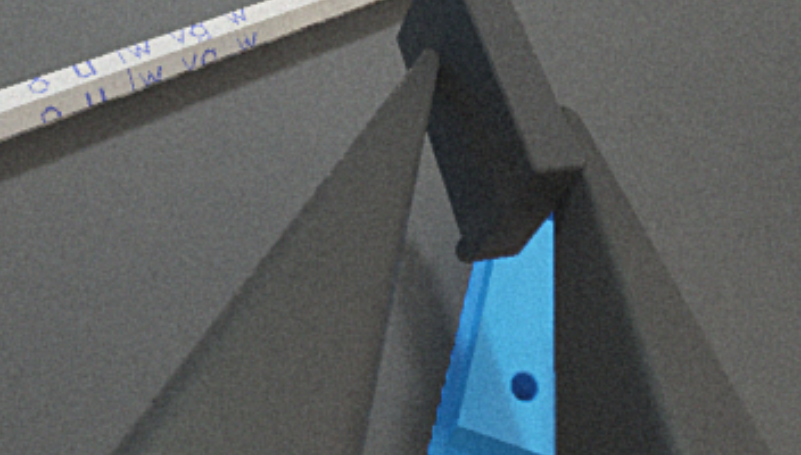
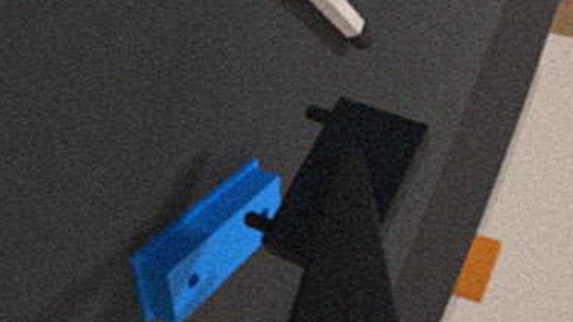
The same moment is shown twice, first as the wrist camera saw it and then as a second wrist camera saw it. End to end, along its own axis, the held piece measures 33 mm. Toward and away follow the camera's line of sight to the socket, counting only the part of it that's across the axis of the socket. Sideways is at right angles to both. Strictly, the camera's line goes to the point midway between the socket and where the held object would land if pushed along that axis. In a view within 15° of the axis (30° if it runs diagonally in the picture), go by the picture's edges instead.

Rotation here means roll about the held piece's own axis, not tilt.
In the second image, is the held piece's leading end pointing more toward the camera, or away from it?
away

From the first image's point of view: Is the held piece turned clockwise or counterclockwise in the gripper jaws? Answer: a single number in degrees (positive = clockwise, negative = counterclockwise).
-32

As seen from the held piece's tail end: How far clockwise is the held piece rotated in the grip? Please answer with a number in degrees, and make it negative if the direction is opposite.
-32

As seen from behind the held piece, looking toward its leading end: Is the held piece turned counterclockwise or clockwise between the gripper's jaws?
counterclockwise

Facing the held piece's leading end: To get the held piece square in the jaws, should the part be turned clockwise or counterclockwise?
counterclockwise
